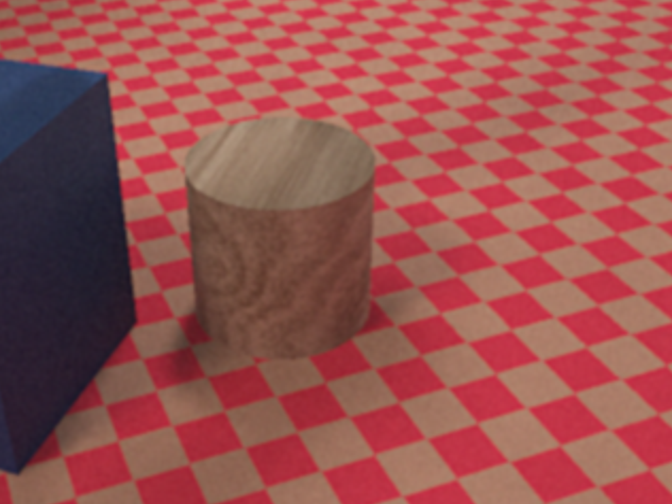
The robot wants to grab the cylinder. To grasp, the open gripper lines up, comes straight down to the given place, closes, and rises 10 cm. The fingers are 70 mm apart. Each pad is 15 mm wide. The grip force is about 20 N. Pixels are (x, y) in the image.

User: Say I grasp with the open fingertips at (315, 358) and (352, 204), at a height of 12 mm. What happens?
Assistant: It's held firmly, and lifts cleanly.
